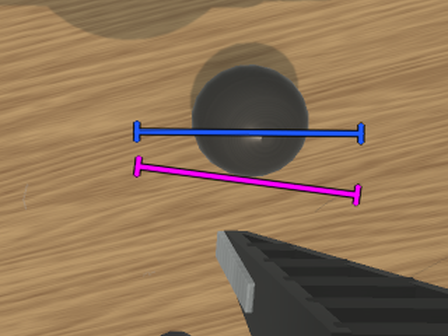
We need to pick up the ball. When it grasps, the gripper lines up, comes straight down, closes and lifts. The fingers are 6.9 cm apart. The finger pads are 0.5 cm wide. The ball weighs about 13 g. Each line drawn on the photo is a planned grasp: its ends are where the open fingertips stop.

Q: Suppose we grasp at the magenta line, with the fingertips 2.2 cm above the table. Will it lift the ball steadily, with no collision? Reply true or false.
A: false
